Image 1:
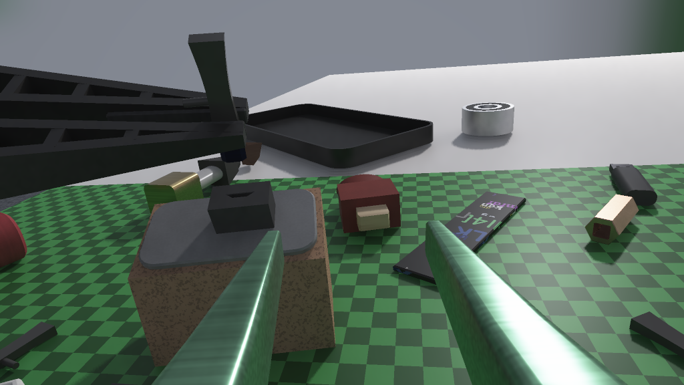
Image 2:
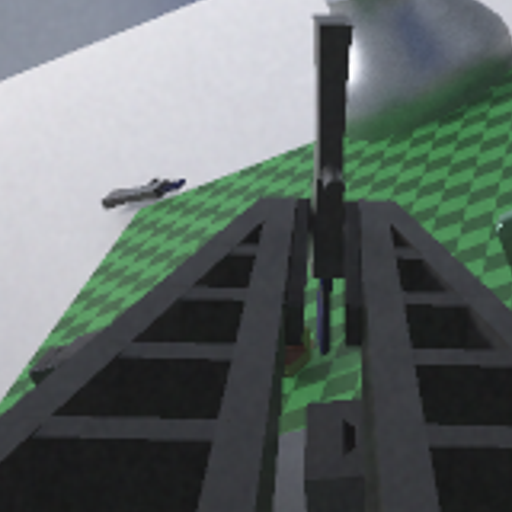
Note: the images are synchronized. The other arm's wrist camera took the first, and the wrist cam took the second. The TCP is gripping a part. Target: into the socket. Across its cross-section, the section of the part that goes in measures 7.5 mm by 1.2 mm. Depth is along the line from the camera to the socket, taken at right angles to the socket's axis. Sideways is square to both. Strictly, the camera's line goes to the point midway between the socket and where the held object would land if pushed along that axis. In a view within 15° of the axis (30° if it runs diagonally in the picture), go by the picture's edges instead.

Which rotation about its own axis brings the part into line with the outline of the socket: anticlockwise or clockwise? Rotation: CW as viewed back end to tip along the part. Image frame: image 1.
clockwise

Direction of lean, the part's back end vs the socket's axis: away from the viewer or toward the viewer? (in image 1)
toward

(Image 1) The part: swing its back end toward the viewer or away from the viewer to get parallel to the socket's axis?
away

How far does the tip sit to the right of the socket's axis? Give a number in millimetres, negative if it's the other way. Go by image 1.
1.5

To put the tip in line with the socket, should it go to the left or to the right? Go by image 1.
left

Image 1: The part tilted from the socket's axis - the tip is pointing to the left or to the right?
left

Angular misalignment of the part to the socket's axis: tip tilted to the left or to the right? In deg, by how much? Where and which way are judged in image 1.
2.5 degrees left

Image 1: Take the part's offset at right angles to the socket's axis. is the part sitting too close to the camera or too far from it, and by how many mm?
too far from the camera, 2.0 mm

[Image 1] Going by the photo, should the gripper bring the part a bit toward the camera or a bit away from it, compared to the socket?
A bit toward the camera, 2.0 mm.
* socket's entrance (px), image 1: (239, 195)
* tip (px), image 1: (234, 160)
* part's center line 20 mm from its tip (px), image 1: (222, 107)
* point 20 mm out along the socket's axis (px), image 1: (224, 143)
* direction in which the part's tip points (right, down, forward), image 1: [-0.02, 0.67, 0.74]
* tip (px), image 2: (323, 345)
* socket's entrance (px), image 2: (350, 435)
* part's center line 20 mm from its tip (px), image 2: (328, 185)
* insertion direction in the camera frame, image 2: [0.08, 0.96, 0.25]
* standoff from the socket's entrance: 11.9 mm
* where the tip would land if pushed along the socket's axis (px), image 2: (332, 433)
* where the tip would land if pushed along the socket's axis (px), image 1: (243, 190)

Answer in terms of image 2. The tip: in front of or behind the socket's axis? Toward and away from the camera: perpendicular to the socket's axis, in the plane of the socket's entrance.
behind

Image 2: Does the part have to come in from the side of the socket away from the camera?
Yes

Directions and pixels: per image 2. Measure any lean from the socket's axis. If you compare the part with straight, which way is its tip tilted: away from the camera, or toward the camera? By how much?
Toward the camera, 4.1 degrees
